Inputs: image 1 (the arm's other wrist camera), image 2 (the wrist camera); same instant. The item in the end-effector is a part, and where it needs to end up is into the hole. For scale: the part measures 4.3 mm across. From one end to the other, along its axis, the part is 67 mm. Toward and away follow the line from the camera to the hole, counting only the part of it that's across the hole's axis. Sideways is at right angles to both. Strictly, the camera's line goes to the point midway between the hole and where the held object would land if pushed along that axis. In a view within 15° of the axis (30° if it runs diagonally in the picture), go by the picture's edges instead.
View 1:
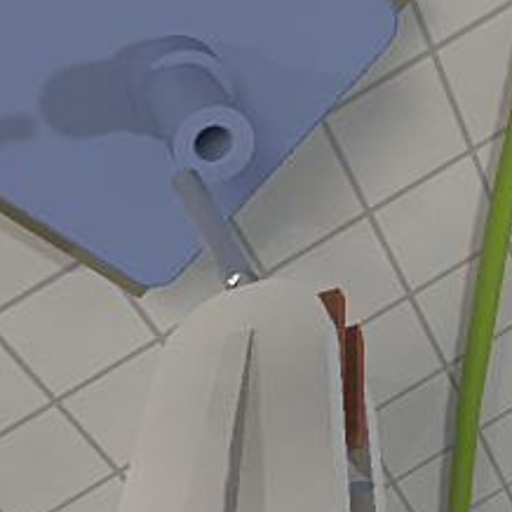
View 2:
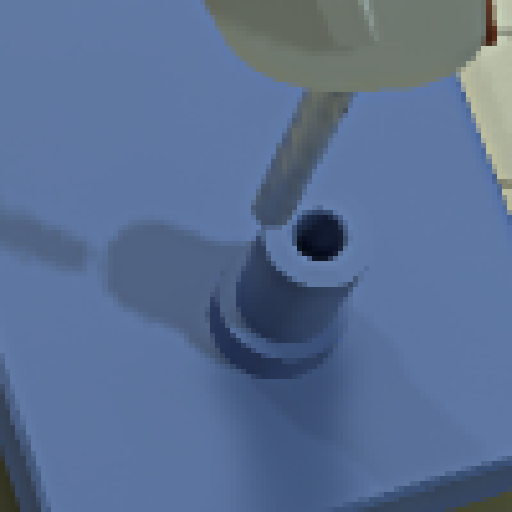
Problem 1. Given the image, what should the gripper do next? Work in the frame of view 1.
Shift the part 6.2 mm right. Then push it straight in.
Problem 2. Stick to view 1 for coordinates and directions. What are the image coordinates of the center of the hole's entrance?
(214, 145)
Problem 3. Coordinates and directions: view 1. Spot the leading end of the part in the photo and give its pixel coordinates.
(185, 180)
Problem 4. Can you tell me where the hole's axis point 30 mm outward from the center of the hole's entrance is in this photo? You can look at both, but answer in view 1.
(276, 242)
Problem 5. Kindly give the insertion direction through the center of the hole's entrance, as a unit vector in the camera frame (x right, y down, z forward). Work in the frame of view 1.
[-0.35, -0.53, 0.77]
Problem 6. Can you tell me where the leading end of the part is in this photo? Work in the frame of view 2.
(271, 211)
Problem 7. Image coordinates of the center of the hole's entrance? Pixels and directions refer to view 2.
(320, 235)
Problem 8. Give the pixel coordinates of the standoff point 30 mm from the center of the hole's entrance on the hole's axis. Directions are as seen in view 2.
(394, 107)
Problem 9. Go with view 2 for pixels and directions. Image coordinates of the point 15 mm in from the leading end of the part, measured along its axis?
(302, 147)
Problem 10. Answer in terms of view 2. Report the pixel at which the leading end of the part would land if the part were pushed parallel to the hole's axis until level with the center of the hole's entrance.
(262, 229)
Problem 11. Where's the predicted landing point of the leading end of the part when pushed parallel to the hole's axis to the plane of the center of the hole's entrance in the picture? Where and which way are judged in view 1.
(177, 165)
